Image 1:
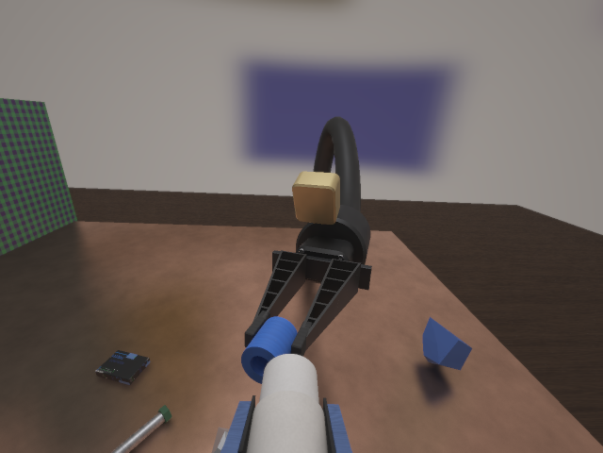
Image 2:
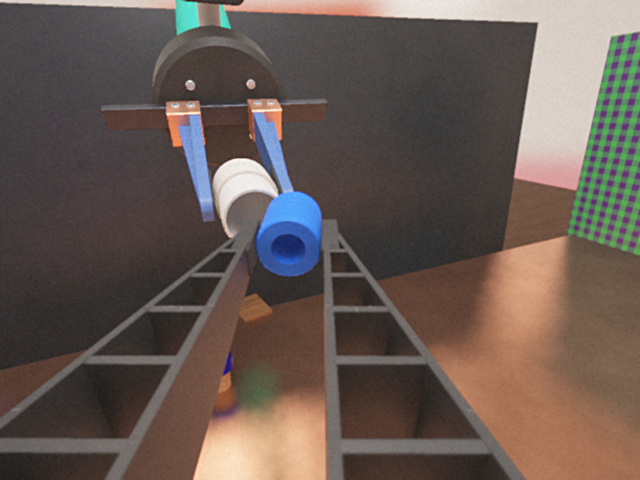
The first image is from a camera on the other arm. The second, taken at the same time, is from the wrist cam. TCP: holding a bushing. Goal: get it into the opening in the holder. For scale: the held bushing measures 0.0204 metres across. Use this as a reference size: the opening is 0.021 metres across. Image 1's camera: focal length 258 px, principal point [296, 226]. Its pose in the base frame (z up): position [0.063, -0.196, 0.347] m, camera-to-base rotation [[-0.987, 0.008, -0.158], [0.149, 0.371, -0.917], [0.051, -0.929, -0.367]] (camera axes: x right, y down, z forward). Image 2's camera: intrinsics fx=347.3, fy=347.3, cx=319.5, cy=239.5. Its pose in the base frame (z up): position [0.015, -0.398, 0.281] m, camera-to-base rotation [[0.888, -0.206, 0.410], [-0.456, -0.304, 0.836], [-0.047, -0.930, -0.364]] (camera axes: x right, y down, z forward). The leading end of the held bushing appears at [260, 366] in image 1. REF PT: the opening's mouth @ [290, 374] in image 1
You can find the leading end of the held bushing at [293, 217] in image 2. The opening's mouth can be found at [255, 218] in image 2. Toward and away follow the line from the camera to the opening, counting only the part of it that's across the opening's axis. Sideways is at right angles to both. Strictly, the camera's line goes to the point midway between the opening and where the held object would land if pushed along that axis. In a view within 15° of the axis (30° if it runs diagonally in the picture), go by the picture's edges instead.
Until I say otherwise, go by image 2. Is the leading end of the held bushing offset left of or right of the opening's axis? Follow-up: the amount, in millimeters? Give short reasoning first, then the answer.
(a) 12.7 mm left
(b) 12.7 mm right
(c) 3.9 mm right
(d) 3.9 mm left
Leading end at [293, 217], opening at [255, 218]
Gap along the axis ≈ 4.1 mm
Pushed straight in, it lands at [291, 213]
Its miss has a component of 33.9 px right
Scale that way ≈ 2.67 px/mm
Offset = 33.9 / 2.67 = 12.7 mm
Final answer: b
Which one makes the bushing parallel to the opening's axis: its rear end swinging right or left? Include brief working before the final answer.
Leading end at [293, 217]
20 mm back along its center line: [289, 242]
If it were straight, that would be at [309, 240]
The difference has a component of 18.2 px left
At about 3.12 px/mm, that's 18.2 / 3.12 = 5.8 mm
Its rear end leans asin(5.8 / 20) = 17° that way, so its leading end points right
Final answer: Right
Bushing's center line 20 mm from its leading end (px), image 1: [277, 338]
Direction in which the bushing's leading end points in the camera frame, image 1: [-0.32, 0.24, -0.92]
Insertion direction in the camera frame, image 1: [-0.01, 0.28, -0.96]
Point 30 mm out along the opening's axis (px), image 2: [270, 255]
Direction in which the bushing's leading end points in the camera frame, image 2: [0.00, -0.45, 0.89]
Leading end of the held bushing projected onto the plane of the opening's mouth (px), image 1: [259, 373]
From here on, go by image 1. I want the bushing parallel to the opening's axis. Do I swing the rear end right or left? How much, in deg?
Left, 18°
